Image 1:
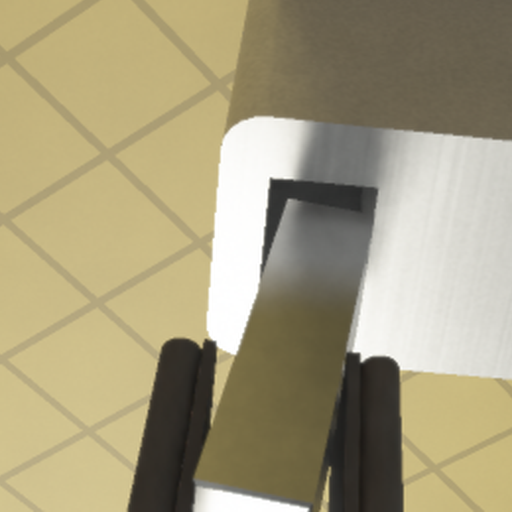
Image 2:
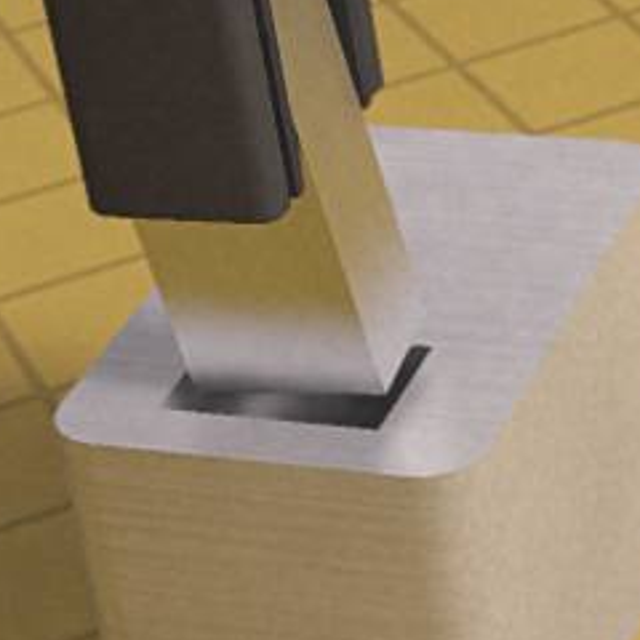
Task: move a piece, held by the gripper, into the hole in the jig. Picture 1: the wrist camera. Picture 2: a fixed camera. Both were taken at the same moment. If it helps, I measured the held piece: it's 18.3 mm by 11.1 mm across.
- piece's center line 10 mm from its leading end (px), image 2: (281, 266)
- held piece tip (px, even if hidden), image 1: (323, 264)
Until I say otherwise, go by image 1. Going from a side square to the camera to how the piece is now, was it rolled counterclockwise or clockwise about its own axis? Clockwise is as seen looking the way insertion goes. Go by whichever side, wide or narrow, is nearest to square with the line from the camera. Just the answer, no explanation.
counterclockwise
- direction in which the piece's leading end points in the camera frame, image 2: [0.27, 0.77, 0.58]
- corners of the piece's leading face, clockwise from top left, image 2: (245, 318), (422, 319), (384, 394), (203, 391)
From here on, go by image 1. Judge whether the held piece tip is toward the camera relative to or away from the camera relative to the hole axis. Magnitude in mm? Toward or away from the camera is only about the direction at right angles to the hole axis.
away, 1 mm
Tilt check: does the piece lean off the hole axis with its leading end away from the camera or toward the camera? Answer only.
away
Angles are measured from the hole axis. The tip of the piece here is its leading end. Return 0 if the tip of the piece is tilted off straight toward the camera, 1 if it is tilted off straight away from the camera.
1
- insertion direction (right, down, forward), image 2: [0.14, 0.85, 0.51]
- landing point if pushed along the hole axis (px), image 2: (315, 371)
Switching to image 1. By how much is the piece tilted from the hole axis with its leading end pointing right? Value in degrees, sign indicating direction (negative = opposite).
8
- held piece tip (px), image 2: (312, 355)
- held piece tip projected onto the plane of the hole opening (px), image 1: (324, 254)
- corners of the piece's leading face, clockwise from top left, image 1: (291, 200), (372, 215), (355, 325), (277, 310)
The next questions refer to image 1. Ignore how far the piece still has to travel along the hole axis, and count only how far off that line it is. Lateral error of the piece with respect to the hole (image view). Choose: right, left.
Right
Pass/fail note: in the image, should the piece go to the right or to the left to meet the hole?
To the left
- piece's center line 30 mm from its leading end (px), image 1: (275, 444)
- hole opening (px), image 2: (296, 377)
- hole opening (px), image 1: (316, 246)
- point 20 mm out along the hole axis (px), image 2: (263, 178)
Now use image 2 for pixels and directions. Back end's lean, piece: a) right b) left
b
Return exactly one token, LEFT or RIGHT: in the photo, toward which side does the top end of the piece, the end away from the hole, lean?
LEFT
